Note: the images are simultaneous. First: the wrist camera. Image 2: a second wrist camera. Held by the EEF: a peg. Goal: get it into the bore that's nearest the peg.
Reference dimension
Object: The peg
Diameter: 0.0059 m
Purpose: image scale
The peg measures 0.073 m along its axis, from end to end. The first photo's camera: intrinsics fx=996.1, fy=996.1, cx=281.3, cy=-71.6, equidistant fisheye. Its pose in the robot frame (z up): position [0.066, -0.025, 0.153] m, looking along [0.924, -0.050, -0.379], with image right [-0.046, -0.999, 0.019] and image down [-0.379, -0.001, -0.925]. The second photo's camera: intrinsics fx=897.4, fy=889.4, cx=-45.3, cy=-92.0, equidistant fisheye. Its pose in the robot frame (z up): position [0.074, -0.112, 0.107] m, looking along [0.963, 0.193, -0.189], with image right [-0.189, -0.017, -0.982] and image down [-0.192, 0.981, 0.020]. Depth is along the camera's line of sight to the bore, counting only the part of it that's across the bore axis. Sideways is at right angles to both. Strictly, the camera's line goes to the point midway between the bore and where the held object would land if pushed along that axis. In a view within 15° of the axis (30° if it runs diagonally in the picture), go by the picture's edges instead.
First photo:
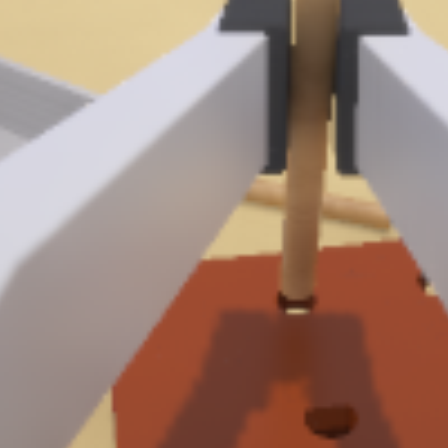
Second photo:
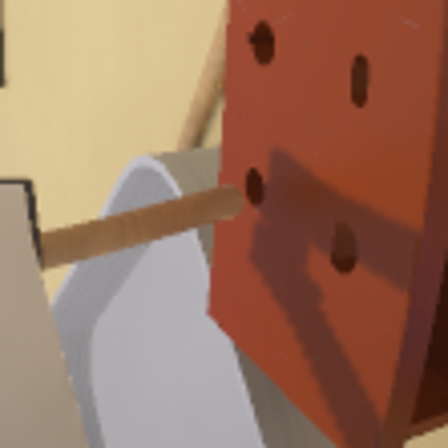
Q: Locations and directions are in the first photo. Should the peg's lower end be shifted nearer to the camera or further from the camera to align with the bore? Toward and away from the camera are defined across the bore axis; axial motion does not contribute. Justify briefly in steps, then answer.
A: The first photo: leading end at (297, 288), bore at (296, 299)
The second photo: leading end at (234, 199), bore at (253, 187)
Let g be the gap along the axis, d the offset away from the first photo's camera, and s the offset to the right in the first photo
s ≈ 0.0 mm
In the first photo it looks 2.0 mm out along the axis: 0.72 g + 0.69 d = 2.0
In the second photo it looks 1.4 mm across the axis (down is positive): -0.6 d - 0.8 s = 1.4
Solving: g = 5.0 mm, d = -2.3 mm
So: further
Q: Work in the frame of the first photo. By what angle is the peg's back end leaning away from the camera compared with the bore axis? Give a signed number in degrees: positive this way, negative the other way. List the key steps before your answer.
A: If it were straight, the peg would be seen about 47° from end-on
It's seen about 35° from end-on
Its back end leans 47 - 35 = 12° nearer to the camera, so its leading end points further from the camera
So: -12
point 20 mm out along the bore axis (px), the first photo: (299, 213)
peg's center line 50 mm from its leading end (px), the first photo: (312, 77)
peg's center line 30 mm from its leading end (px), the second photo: (85, 240)
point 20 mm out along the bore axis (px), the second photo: (150, 203)
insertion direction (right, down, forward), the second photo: [0.98, -0.02, 0.19]
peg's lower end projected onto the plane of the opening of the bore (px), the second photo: (259, 194)
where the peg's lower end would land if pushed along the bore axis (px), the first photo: (296, 309)
